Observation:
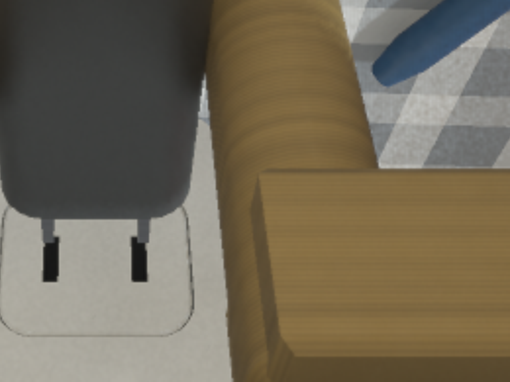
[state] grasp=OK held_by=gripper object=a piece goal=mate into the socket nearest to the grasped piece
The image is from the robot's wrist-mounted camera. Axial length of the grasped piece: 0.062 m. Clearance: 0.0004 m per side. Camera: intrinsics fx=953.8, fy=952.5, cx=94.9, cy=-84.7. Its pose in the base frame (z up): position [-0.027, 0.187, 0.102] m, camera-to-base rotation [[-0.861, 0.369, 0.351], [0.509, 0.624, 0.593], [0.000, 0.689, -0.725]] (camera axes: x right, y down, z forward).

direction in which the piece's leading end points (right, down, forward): [0.00, 0.72, 0.69]
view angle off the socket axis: 27 degrees
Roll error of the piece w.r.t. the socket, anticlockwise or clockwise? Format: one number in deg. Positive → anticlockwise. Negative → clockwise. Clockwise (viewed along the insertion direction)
0
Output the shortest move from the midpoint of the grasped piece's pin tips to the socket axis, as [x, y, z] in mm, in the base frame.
[0.1, -0.1, 0.0]
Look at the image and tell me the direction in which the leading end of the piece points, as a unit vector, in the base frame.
[0.51, 0.86, 0.00]
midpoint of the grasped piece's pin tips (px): (95, 222)
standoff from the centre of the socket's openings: 10.3 mm
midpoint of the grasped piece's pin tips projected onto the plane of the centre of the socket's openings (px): (95, 258)
